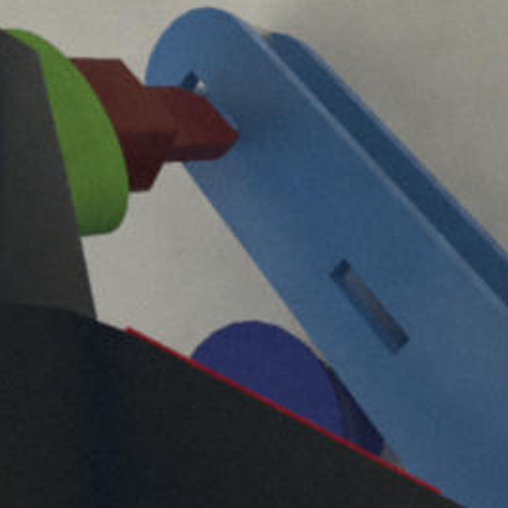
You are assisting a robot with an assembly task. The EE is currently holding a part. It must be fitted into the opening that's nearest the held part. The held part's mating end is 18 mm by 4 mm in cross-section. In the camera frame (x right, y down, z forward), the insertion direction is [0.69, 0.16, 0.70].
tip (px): (219, 121)
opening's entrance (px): (207, 105)
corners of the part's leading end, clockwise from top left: (205, 97), (240, 134), (234, 146), (199, 108)
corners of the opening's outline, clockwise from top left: (190, 69), (237, 127), (224, 143), (178, 85)
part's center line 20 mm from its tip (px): (140, 124)
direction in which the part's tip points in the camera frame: [0.77, -0.04, 0.63]
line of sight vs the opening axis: 42°
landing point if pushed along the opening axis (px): (221, 121)
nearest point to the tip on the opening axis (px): (205, 105)
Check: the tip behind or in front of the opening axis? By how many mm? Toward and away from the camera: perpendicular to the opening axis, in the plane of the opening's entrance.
4.7 mm in front
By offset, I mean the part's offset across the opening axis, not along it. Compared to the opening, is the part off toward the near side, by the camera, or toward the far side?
Toward the near side, 4.7 mm.
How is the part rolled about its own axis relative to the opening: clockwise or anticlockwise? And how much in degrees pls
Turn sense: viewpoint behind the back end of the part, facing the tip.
2° anticlockwise
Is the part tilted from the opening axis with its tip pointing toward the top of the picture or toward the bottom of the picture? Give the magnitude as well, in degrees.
12° up
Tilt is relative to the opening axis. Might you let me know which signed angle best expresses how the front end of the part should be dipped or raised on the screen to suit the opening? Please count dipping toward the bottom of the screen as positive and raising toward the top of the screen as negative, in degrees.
+12°
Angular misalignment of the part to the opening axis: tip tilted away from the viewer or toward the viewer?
toward
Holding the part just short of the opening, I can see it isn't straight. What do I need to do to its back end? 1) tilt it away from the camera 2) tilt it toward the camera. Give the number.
2
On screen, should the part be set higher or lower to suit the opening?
higher
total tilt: 13°
